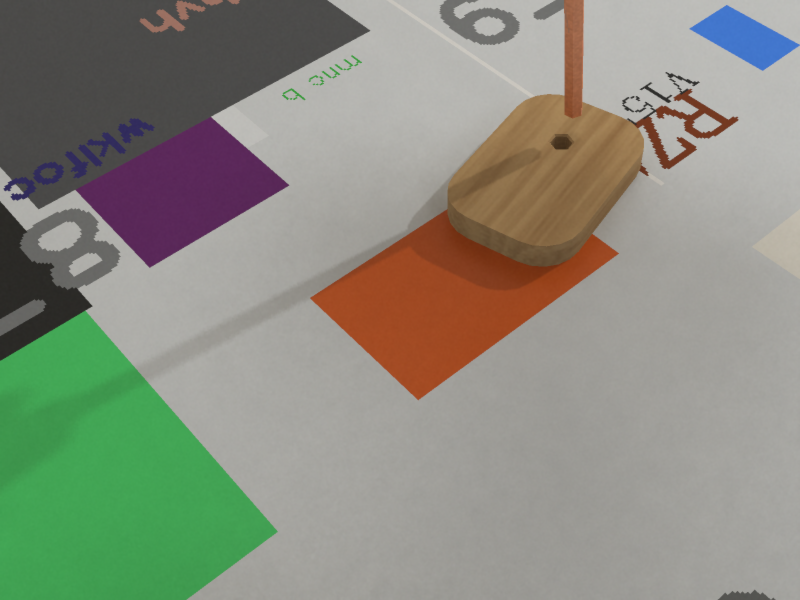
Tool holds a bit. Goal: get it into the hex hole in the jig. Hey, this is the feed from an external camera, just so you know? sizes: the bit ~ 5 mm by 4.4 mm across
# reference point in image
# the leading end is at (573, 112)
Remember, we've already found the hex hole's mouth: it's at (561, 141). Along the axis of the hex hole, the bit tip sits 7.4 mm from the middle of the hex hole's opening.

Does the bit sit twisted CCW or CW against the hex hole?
It sits twisted 24.0° CCW.
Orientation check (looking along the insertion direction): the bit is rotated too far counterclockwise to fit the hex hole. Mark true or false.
True
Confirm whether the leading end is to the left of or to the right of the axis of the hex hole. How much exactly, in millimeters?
Right, 2.3 mm
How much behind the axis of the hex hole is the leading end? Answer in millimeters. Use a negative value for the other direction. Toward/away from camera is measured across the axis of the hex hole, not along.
3.2
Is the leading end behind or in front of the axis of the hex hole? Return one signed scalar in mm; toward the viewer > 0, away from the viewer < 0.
-3.2
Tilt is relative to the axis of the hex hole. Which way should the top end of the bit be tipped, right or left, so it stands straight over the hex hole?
It should be tipped right.
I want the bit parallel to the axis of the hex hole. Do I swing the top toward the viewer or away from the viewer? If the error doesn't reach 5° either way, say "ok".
ok
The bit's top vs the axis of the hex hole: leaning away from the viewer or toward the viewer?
Toward
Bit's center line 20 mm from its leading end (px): (573, 51)
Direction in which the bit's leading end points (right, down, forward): [0.12, 0.60, 0.79]
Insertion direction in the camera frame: [0.03, 0.64, 0.77]
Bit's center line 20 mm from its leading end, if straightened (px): (580, 49)
